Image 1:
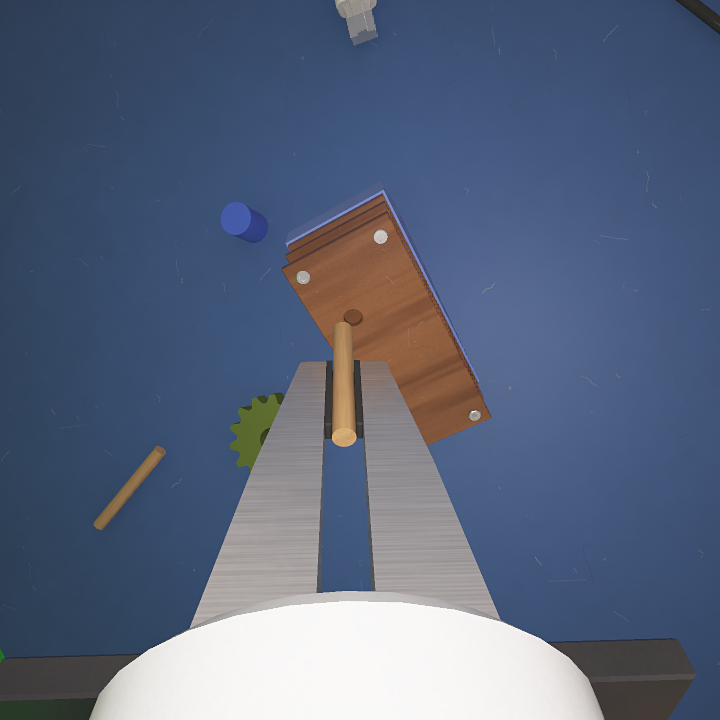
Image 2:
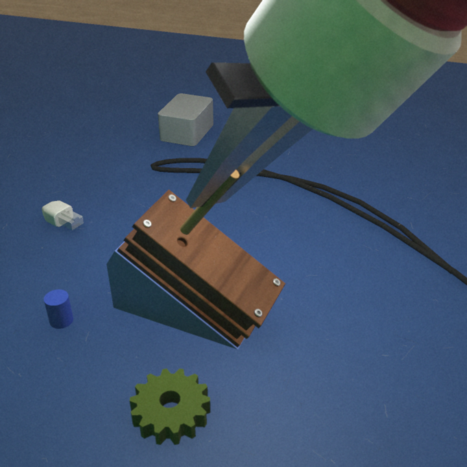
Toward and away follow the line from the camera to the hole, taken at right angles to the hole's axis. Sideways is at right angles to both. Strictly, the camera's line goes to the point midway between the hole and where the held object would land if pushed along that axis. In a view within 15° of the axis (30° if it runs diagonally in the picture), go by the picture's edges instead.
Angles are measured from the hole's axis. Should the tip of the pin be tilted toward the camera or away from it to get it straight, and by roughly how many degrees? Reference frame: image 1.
Away from the camera, 3°
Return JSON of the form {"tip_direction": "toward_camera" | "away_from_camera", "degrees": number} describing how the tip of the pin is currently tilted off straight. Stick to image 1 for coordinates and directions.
{"tip_direction": "toward_camera", "degrees": 3}
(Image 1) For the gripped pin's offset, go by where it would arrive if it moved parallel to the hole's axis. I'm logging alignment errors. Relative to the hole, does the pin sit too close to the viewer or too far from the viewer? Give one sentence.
It sits too close to the viewer.
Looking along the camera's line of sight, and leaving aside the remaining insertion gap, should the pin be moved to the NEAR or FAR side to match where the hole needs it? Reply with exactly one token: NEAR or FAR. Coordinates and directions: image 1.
FAR
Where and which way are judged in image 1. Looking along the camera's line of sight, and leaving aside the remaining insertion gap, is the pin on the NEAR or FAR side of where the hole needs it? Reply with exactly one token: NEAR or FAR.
NEAR
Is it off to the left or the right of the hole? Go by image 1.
left
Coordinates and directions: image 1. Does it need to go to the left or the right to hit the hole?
right
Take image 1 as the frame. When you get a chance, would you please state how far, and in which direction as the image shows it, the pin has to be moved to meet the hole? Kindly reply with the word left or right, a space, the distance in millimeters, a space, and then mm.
right 3.6 mm
